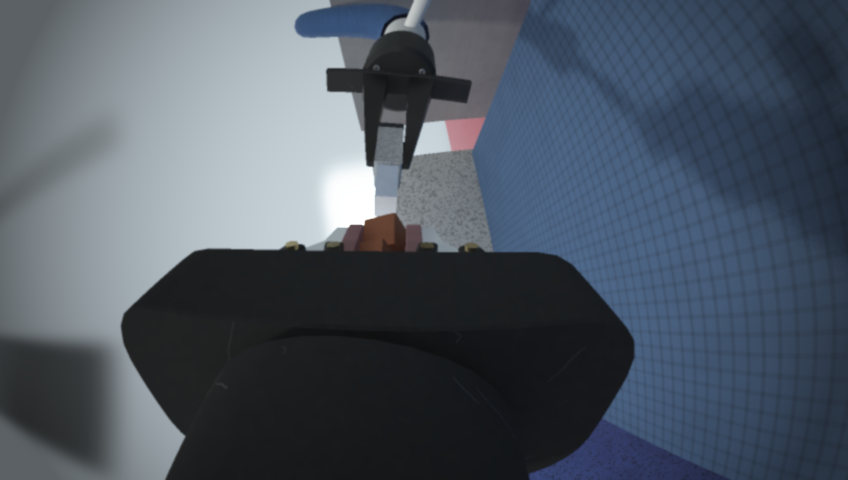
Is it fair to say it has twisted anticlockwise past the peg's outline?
Yes
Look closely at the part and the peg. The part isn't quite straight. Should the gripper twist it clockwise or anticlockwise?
clockwise
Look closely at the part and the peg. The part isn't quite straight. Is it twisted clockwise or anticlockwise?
anticlockwise
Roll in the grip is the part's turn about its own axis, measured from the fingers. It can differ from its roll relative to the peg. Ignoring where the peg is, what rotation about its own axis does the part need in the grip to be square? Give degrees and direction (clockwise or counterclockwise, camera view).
21° clockwise
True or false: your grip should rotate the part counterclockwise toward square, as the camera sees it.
False
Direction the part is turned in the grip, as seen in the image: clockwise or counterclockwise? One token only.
counterclockwise
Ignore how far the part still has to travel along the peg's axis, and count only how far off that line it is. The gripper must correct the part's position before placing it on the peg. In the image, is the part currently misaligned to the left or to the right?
To the right
